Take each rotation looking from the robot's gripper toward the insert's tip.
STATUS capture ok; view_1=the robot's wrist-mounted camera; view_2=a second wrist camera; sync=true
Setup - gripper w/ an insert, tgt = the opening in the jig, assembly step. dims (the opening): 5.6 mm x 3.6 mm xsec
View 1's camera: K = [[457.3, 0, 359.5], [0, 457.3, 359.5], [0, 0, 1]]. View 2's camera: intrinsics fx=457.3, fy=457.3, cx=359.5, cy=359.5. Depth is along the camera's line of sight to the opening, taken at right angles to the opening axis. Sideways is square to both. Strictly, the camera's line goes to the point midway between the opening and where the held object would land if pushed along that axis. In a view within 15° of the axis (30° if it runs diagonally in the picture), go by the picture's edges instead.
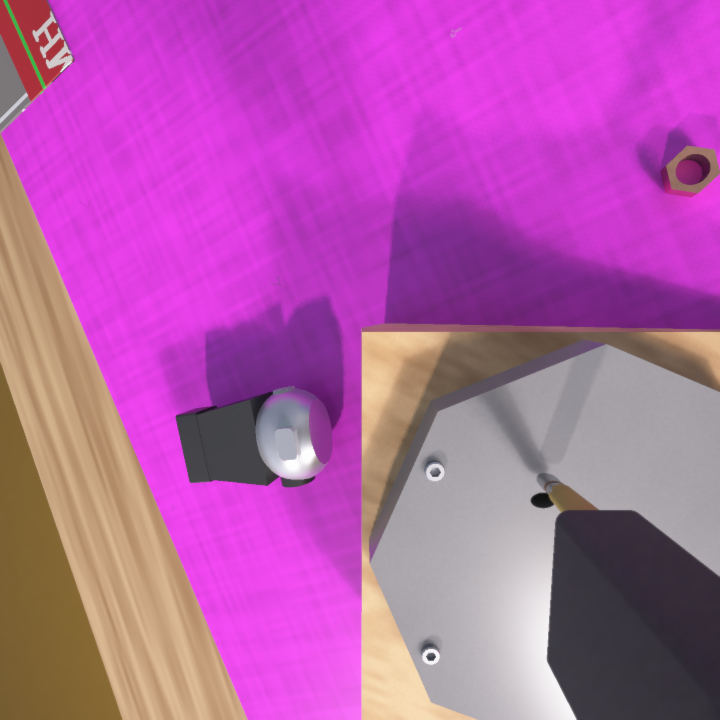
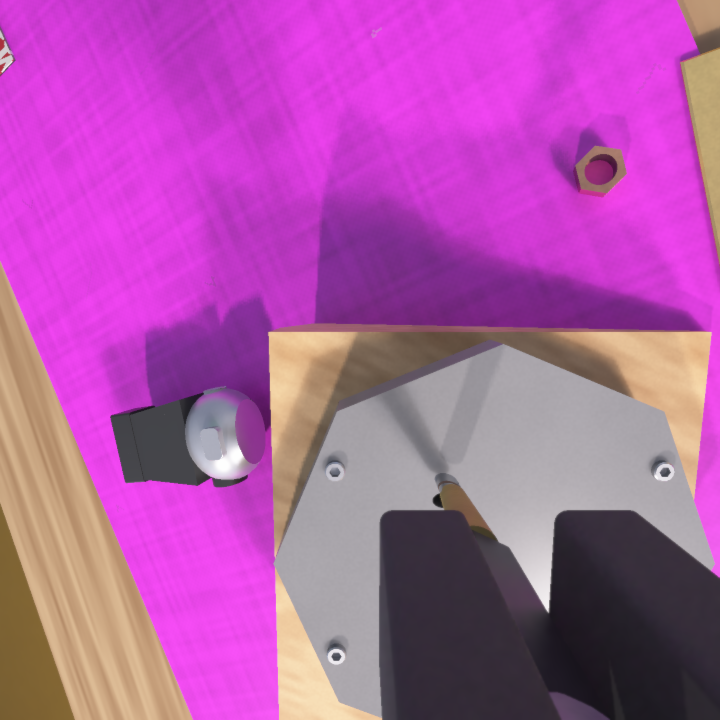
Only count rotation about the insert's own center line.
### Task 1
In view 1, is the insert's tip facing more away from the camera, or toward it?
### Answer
away

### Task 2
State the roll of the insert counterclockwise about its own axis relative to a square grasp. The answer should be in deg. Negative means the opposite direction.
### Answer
-26.0
